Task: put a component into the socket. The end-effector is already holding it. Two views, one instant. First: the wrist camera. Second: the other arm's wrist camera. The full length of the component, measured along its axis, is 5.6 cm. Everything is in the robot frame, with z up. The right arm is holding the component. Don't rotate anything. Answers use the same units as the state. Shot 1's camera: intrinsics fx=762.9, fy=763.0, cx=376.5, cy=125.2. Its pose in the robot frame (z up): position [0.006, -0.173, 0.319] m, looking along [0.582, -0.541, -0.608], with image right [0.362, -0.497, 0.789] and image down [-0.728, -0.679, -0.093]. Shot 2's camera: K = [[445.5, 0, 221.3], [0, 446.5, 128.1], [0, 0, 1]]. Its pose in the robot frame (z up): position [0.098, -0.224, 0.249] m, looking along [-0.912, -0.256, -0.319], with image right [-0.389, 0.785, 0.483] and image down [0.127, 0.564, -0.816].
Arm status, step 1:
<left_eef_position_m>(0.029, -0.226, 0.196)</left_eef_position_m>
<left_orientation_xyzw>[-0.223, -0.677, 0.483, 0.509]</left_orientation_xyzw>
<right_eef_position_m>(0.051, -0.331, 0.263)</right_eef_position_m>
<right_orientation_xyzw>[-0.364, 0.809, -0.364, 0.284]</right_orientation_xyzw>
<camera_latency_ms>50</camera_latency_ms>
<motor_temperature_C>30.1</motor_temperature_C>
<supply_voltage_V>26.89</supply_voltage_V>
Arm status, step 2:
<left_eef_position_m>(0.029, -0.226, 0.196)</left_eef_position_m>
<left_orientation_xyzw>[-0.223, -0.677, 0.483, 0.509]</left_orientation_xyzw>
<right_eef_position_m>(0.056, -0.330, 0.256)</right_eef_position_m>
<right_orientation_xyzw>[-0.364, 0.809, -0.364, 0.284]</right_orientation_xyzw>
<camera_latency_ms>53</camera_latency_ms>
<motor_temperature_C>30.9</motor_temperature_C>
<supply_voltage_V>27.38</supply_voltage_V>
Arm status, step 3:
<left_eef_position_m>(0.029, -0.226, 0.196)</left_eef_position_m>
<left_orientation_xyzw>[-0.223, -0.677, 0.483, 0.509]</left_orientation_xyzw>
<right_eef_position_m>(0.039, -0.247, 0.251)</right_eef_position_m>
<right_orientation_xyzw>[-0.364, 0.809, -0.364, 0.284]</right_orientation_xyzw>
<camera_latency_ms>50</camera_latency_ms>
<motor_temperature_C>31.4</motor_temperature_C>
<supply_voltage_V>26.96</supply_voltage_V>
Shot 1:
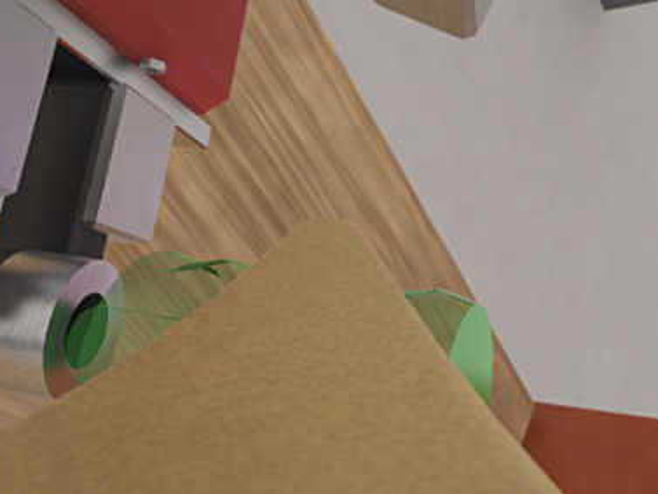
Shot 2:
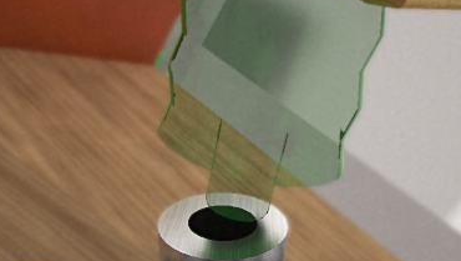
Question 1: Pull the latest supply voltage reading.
26.96 V
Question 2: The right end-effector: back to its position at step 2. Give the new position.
(0.056, -0.330, 0.256)
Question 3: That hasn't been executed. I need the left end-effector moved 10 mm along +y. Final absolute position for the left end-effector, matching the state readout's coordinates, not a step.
(0.029, -0.216, 0.196)
